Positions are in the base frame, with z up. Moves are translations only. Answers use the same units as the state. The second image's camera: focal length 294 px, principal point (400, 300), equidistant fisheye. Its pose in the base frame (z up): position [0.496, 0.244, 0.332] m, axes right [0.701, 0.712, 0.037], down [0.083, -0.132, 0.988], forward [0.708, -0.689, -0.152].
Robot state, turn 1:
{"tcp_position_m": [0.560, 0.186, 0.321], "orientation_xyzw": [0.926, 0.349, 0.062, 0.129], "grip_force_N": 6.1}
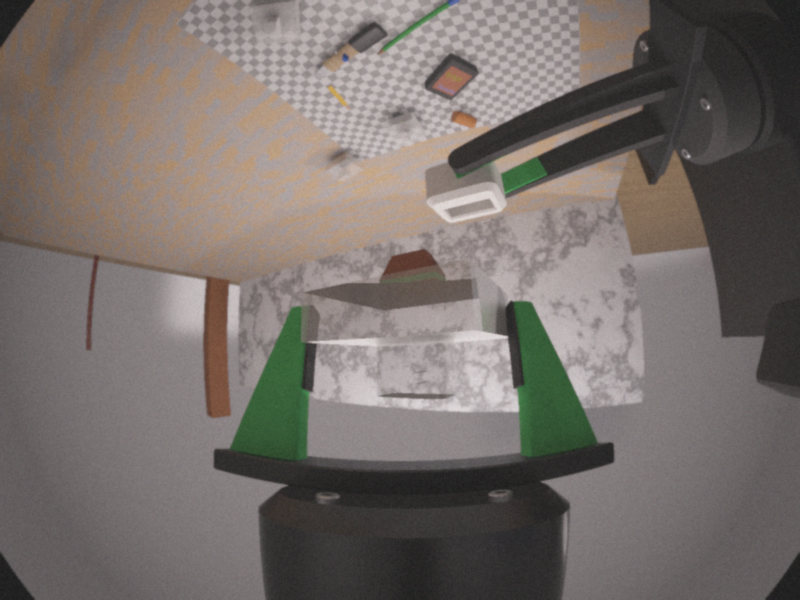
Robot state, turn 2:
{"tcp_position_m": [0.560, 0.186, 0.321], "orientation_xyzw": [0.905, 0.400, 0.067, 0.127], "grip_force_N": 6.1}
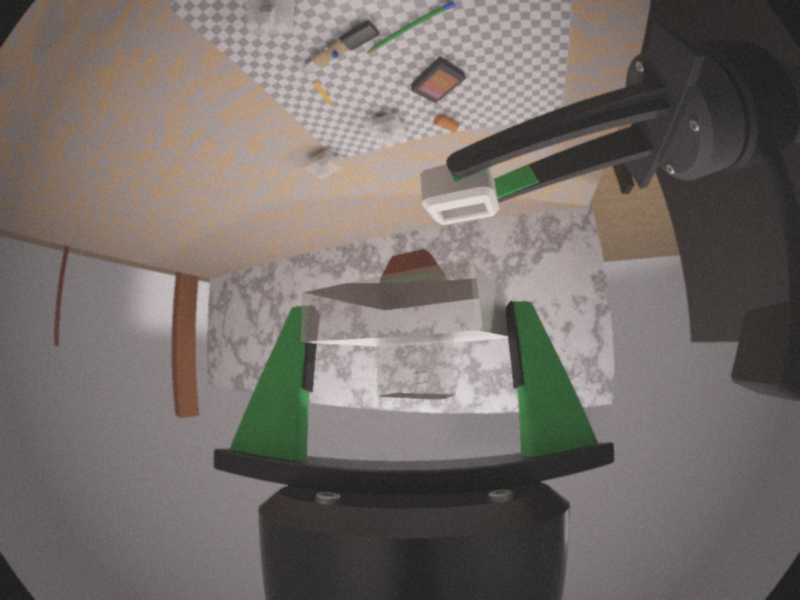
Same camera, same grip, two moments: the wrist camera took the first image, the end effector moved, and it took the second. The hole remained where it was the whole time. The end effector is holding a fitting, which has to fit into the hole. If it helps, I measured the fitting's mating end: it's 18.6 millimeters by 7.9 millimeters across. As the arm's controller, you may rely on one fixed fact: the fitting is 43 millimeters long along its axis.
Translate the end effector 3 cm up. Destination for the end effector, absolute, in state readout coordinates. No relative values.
[0.560, 0.186, 0.351]

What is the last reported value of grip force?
6.1 N
